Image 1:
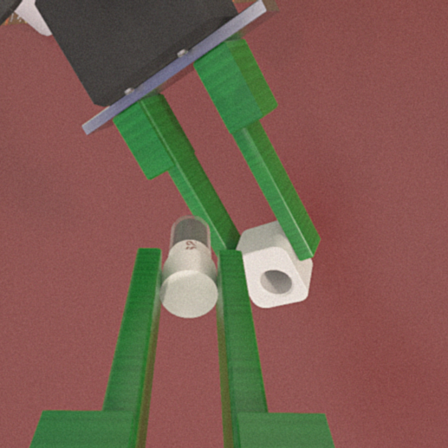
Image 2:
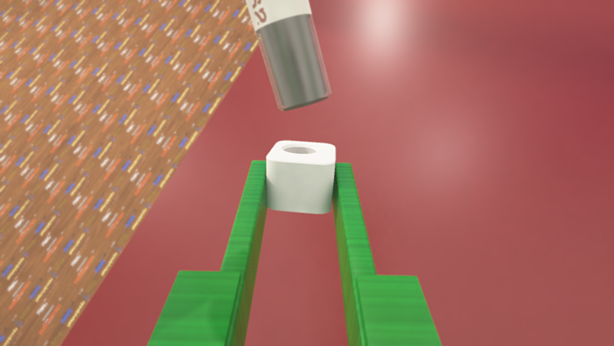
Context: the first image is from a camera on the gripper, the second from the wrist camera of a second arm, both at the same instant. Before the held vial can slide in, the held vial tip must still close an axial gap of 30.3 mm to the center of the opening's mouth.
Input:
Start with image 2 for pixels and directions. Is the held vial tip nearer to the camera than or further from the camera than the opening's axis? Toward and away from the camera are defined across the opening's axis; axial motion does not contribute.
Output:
nearer
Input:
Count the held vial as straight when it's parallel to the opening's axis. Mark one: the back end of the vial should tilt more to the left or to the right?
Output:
right
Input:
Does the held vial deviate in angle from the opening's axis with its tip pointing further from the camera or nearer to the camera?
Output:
nearer
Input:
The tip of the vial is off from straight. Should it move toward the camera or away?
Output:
away
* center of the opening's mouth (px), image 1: (275, 283)
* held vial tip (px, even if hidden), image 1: (190, 231)
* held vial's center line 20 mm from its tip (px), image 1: (189, 255)
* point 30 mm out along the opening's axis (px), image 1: (265, 325)
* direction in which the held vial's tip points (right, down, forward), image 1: [-0.03, -0.50, 0.87]
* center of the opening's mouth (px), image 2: (300, 148)
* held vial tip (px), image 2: (305, 103)
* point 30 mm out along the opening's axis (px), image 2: (303, 87)
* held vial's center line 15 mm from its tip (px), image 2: (291, 52)
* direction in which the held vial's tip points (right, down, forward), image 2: [0.27, 0.92, 0.28]
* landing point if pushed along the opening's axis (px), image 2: (301, 196)
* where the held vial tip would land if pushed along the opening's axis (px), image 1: (209, 194)
